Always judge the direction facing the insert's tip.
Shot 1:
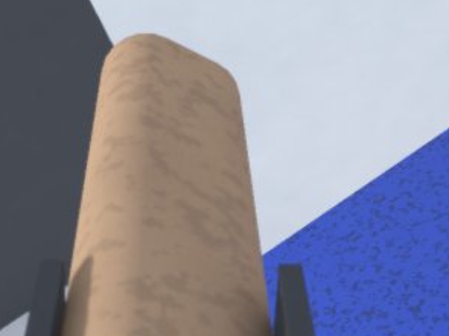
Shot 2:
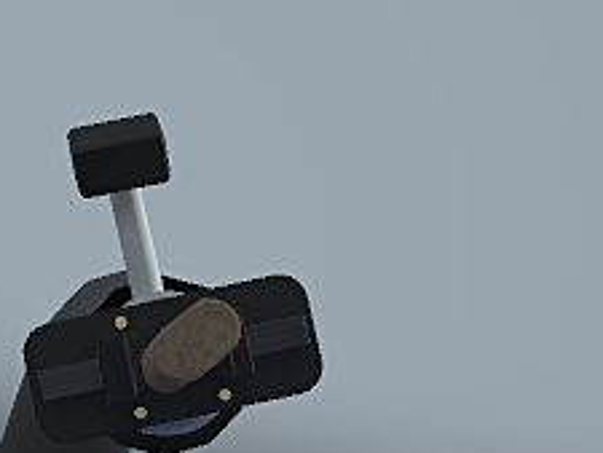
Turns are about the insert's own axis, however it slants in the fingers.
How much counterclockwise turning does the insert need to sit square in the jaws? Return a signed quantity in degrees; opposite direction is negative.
-26
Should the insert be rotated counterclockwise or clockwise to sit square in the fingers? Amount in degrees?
26° clockwise
